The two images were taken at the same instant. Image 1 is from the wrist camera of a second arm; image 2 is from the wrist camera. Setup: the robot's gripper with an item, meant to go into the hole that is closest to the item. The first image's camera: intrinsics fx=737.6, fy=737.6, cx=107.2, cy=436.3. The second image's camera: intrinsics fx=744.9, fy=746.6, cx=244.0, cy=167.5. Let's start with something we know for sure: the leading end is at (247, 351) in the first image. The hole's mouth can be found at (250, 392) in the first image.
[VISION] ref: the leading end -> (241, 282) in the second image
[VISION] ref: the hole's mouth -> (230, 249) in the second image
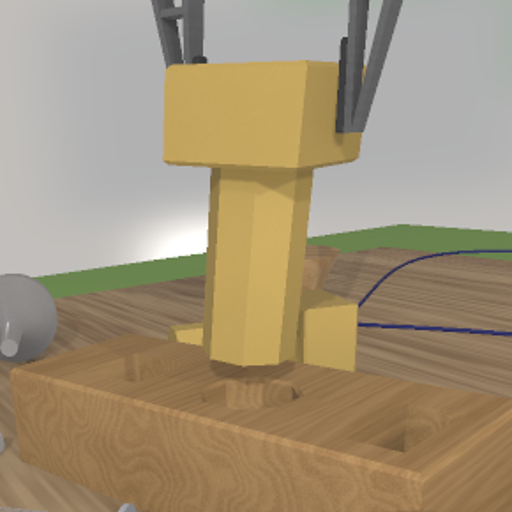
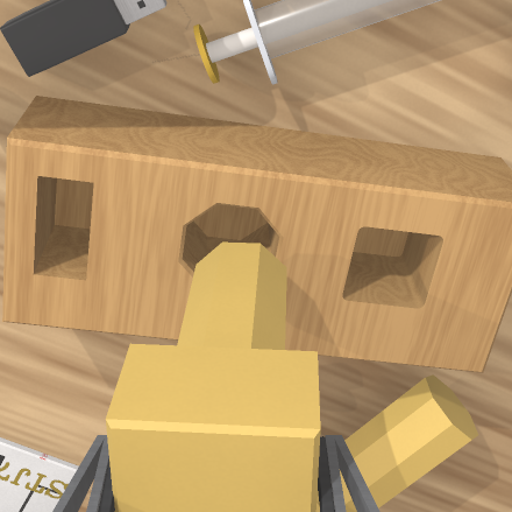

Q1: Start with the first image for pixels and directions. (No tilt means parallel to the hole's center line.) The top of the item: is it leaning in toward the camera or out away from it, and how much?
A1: In toward the camera, 3 degrees

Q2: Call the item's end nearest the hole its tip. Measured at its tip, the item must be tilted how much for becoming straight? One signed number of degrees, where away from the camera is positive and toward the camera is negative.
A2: -3°

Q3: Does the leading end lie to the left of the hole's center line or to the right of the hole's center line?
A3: Left

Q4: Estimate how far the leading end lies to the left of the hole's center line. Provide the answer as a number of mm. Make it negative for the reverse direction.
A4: 0.6

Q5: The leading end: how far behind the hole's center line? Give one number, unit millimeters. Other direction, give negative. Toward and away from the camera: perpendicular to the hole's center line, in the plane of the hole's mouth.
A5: 4.3

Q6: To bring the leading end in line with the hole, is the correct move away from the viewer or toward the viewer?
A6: Toward

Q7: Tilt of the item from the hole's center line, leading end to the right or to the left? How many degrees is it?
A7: Left, 5°

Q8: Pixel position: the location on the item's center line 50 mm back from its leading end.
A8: (262, 156)

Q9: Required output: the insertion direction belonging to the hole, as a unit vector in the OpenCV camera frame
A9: [0.08, 0.93, 0.36]

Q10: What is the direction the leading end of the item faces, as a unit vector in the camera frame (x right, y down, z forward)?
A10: [0.01, 0.91, 0.42]

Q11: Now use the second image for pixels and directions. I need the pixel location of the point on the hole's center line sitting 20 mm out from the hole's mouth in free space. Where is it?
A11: (231, 292)

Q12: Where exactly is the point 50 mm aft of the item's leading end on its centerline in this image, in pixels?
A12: (223, 423)

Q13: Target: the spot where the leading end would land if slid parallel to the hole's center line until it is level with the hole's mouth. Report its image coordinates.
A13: (240, 260)

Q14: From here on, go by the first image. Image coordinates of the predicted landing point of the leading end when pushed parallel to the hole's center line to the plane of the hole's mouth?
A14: (247, 387)

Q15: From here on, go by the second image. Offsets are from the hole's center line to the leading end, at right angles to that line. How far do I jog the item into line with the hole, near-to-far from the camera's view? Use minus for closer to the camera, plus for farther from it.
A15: -3.6 mm
